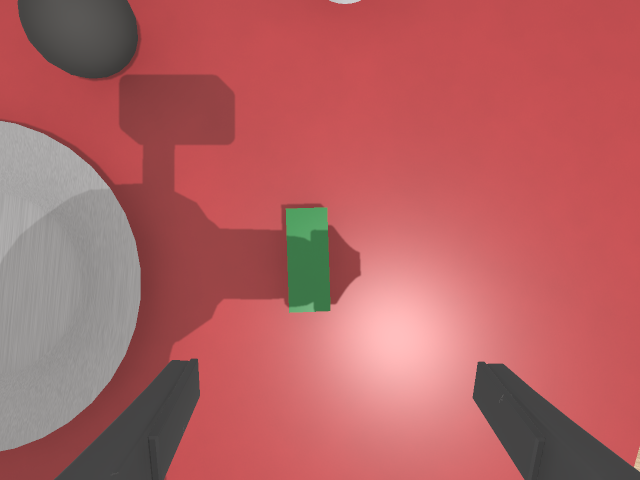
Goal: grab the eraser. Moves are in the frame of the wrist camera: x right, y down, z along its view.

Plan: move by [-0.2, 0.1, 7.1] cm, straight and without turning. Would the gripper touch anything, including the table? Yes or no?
No

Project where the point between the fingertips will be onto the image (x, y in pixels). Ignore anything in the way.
[326, 327]

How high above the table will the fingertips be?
4.0 cm

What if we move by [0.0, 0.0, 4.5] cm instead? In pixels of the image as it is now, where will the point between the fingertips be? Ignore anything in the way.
[333, 339]

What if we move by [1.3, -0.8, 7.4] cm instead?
[358, 308]
